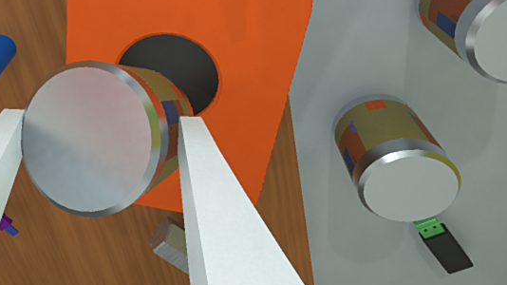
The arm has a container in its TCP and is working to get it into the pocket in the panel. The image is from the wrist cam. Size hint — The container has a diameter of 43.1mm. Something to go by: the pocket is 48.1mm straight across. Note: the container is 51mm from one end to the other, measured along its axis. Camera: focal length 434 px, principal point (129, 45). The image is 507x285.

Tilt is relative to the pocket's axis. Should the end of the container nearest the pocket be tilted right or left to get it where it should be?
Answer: left
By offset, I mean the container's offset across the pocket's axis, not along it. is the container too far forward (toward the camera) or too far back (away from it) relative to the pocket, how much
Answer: too far forward, 1.8 mm
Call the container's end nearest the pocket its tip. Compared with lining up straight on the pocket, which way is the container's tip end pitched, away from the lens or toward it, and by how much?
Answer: Away from the lens, 29°
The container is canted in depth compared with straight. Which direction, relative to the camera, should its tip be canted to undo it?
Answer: Toward the camera
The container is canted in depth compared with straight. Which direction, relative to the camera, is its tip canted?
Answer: Away from the camera
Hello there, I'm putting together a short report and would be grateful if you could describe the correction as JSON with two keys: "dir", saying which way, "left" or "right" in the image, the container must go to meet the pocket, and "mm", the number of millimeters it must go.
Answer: {"dir": "right", "mm": 7.2}
